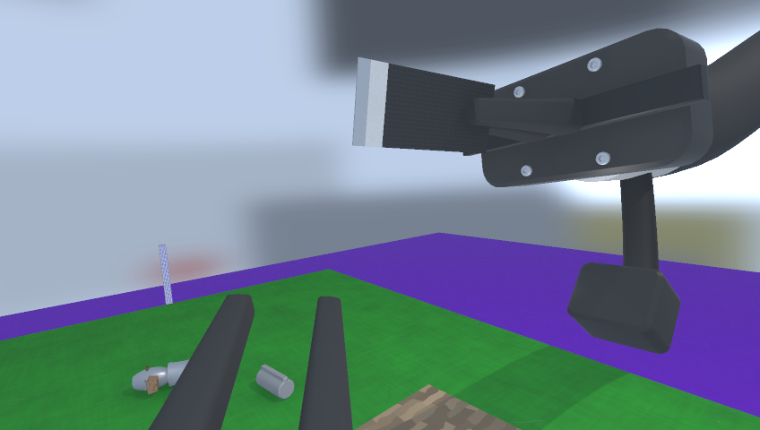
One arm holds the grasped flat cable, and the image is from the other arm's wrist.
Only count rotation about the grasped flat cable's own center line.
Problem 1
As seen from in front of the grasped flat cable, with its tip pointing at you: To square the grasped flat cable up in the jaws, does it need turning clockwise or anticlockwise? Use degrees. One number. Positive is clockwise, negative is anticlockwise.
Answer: -15

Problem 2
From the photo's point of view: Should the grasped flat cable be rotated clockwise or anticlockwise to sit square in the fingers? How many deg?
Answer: 15 degrees anticlockwise
